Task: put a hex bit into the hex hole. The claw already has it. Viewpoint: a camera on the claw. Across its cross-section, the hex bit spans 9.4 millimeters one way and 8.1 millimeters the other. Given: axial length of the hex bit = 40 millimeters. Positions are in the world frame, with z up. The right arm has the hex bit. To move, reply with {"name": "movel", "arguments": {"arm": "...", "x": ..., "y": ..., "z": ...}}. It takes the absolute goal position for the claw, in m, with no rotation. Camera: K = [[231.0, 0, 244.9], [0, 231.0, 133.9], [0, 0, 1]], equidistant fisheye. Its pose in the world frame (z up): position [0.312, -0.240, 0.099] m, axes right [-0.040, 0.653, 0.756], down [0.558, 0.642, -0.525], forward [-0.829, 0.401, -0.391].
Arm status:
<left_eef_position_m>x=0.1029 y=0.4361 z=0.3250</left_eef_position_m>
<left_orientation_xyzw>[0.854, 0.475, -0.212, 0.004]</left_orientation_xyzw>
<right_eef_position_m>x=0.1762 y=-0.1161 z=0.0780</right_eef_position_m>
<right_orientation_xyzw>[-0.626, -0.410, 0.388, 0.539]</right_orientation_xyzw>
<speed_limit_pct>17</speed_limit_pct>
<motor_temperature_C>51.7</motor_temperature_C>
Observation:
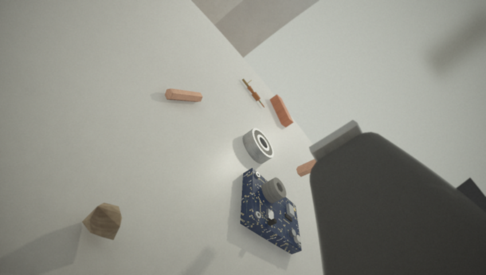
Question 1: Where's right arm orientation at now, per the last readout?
[-0.626, -0.410, 0.388, 0.539]
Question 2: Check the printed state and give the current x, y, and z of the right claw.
x=0.1762 y=-0.1161 z=0.0780
